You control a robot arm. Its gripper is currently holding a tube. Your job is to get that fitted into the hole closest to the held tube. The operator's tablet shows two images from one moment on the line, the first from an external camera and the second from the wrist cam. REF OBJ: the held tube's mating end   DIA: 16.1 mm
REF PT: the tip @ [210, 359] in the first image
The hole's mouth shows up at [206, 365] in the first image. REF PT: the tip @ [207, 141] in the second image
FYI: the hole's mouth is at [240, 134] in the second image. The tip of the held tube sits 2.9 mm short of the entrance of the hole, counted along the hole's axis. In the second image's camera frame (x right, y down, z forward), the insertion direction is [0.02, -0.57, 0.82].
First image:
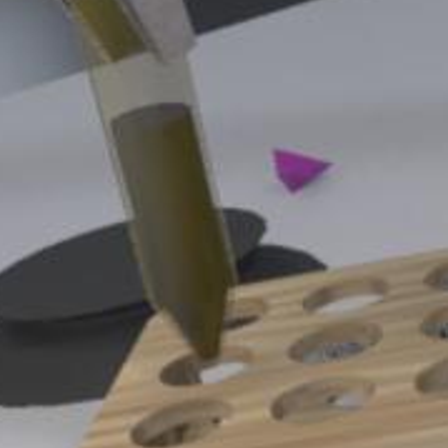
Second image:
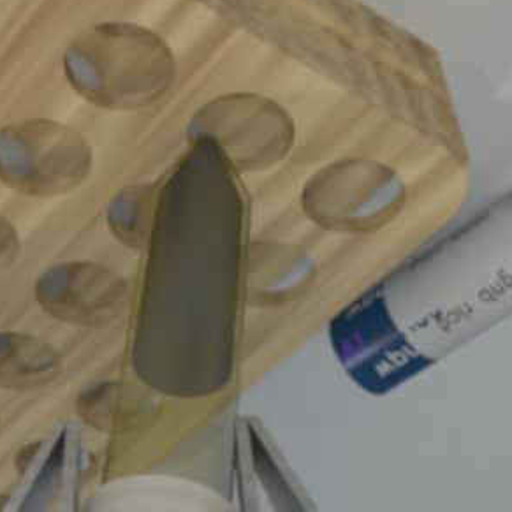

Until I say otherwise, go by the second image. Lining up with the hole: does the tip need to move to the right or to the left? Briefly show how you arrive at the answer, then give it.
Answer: Tip at [207, 141], hole at [240, 134]
Gap along the axis ≈ 2.9 mm
Pushed straight in, it lands at [207, 129]
Its miss has a component of 33.4 px to the left
Scale that way ≈ 5.92 px/mm
Offset = 33.4 / 5.92 = 5.6 mm
=> Right

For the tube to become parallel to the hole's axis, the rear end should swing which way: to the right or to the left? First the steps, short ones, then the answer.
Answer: Tip at [207, 141]
50 mm back along its center line: [178, 393]
If it were straight, that would be at [213, 394]
The difference has a component of 35.0 px to the left
At about 7.58 px/mm, that's 35.0 / 7.58 = 4.6 mm
Its rear end leans asin(4.6 / 50) = 5° that way, so its tip points to the right
=> Right

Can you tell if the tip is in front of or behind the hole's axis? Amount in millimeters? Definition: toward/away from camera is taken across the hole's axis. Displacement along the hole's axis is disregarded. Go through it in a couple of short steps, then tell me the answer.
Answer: The second image: tip at [207, 141], hole at [240, 134]
The first image: tip at [210, 359], hole at [206, 365]
Let g be the gap along the axis, d the offset away from the second image's camera, and s the offset to the right in the second image
s ≈ -5.6 mm
In the second image it looks 0.8 mm out along the axis: 0.66 g + 0.75 d + 0.02 s = 0.8
In the first image it looks 0.7 mm out along the axis: 0.94 g + 0.13 d + 0.32 s = 0.7
Solving: g = 2.8 mm, d = -1.3 mm
=> In front, 1.3 mm

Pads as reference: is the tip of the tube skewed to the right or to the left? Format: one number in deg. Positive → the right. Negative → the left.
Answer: 8
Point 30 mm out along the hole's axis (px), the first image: [161, 211]
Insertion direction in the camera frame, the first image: [0.21, 0.88, 0.43]
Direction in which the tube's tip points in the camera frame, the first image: [0.16, 0.85, 0.50]
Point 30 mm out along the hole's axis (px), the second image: [248, 268]
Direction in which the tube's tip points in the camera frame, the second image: [0.12, -0.57, 0.81]
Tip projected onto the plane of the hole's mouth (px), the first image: [214, 374]

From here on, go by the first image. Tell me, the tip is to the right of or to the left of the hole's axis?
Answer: Right

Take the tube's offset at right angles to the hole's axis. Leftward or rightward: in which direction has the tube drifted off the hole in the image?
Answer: Rightward
